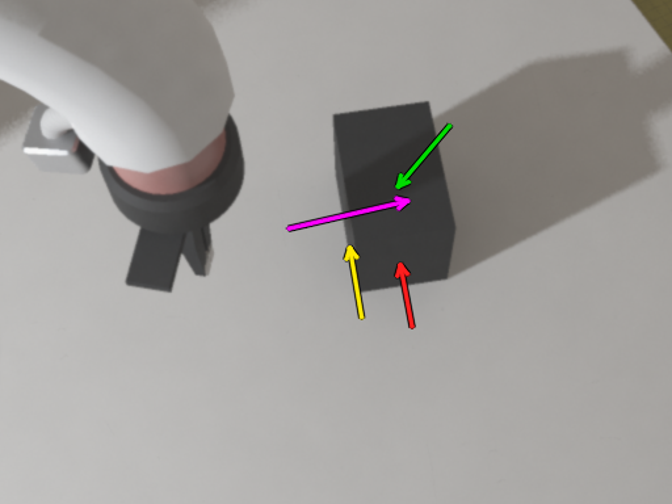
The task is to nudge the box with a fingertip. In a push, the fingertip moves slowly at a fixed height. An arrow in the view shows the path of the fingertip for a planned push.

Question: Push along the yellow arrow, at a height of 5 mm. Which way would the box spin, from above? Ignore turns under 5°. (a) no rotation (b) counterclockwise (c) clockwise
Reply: c
